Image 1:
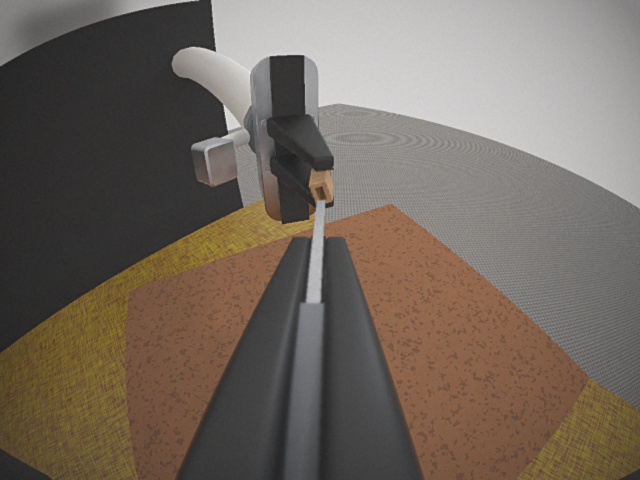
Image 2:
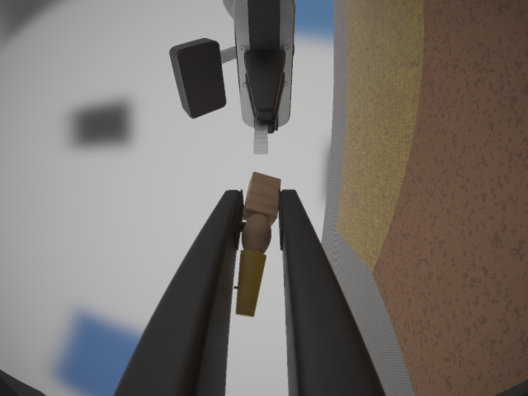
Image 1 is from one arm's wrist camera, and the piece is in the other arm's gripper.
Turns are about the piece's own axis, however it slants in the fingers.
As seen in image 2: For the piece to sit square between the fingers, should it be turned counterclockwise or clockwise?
counterclockwise
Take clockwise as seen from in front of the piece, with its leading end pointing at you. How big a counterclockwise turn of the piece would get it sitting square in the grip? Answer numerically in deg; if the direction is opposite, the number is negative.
-17.7
